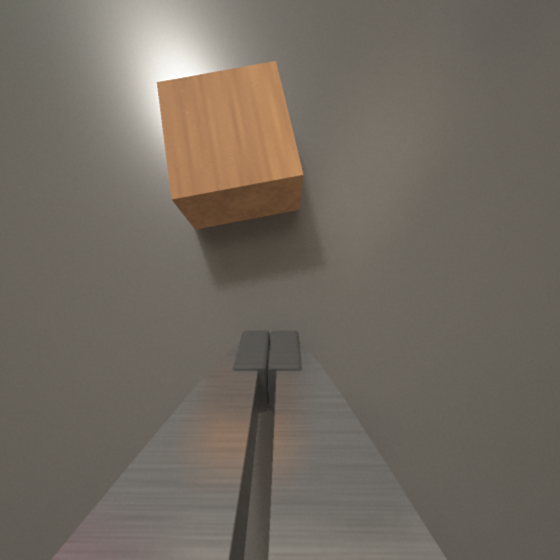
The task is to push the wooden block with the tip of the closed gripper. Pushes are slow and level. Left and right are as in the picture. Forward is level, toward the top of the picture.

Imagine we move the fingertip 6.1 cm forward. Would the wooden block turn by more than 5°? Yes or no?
Yes
